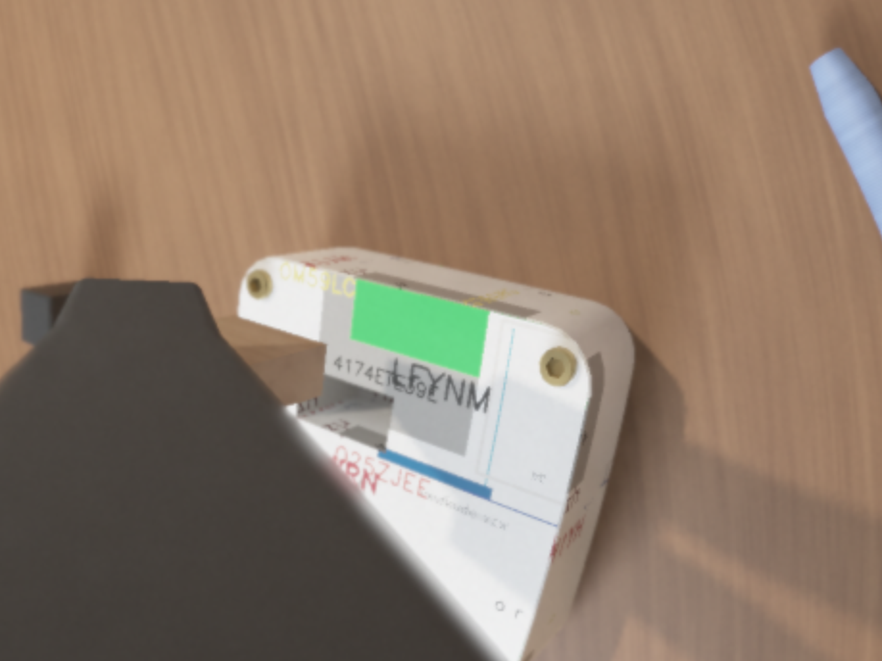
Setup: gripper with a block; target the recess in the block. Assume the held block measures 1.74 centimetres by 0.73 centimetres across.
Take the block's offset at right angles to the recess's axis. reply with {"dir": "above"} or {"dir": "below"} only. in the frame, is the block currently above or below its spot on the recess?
{"dir": "above"}
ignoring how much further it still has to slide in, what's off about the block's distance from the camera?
it's too close
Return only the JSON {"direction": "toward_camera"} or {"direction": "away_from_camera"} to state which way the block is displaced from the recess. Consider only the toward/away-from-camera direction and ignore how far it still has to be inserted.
{"direction": "toward_camera"}
